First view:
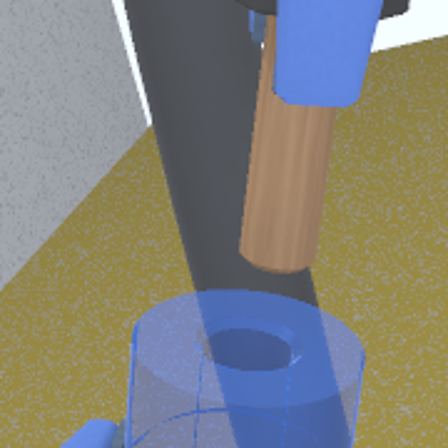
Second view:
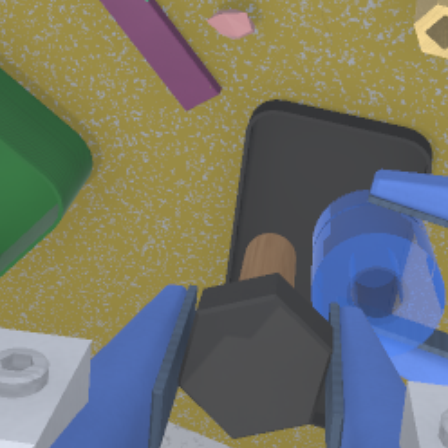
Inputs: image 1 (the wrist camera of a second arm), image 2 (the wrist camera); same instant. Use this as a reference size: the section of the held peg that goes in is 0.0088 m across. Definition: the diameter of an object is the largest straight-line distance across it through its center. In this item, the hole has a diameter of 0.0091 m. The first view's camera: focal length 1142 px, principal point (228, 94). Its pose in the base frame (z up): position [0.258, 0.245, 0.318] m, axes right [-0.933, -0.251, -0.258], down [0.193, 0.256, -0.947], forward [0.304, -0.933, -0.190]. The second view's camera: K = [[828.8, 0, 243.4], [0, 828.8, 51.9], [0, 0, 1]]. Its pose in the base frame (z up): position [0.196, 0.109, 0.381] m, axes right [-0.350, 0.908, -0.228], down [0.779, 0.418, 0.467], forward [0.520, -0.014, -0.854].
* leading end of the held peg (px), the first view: (276, 259)
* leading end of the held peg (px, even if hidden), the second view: (270, 255)
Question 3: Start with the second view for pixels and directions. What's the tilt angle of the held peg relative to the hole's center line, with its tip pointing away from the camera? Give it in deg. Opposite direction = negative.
+1
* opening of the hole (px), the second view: (377, 296)
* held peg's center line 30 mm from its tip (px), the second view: (258, 339)
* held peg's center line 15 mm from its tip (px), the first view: (292, 136)
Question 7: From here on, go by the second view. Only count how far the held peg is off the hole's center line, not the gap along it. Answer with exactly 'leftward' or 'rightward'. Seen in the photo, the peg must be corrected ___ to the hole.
rightward
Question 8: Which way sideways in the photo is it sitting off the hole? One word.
left
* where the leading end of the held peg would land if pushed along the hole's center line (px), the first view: (276, 261)
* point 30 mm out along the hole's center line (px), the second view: (392, 394)
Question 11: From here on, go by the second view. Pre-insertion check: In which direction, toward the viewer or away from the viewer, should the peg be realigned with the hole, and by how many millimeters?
Away from the viewer, 7.3 mm
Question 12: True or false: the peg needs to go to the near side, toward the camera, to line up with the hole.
False
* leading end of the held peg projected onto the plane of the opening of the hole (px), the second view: (270, 255)
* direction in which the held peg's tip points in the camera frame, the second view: [0.09, -0.14, 0.99]
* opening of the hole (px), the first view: (248, 342)
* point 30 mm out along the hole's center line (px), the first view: (278, 49)
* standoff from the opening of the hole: 0.2 mm
